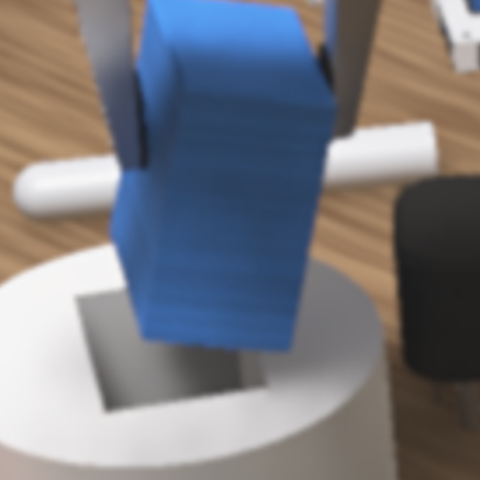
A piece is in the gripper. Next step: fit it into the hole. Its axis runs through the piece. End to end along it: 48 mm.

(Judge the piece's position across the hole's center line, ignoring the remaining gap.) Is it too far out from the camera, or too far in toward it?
Too far in toward the camera, 3 mm.
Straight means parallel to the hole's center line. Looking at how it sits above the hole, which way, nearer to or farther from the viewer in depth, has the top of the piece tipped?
Away from the viewer
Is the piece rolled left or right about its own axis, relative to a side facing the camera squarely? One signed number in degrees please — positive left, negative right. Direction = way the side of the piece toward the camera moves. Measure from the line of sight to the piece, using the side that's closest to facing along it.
-13.6
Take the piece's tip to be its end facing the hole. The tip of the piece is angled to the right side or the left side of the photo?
It is angled to the left side.
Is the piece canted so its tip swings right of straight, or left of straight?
Left
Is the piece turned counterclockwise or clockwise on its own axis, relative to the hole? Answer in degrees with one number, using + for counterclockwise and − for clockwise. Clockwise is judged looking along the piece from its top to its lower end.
0.2
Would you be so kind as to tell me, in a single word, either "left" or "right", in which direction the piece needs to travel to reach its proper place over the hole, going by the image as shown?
left
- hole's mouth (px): (168, 340)
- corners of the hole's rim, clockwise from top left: (72, 295), (229, 271), (268, 388), (104, 413)
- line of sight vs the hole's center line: 59.7 deg
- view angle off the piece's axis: 64.2 deg
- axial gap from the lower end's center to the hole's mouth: 0.011 m
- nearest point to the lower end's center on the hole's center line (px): (162, 290)
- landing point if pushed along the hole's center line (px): (204, 346)
